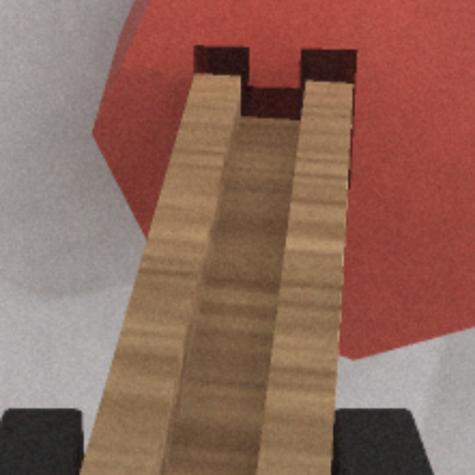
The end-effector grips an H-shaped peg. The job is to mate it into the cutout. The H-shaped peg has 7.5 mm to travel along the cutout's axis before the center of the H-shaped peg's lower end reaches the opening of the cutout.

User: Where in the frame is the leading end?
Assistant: [272, 142]
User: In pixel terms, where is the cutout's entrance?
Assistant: [273, 118]
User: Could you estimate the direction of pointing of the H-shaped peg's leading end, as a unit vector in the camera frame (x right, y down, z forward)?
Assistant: [0.13, -0.42, 0.90]
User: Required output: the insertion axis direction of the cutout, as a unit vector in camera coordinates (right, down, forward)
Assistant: [0.06, -0.40, 0.91]
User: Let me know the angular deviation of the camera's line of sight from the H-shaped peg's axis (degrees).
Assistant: 33
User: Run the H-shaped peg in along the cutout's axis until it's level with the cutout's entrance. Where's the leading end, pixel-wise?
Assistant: [273, 118]
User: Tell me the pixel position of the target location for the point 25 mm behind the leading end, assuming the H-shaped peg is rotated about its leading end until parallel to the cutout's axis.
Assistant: [269, 233]
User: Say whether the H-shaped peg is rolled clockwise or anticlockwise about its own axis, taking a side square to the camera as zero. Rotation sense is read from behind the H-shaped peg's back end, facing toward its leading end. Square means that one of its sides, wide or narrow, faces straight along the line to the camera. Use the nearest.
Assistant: Anticlockwise
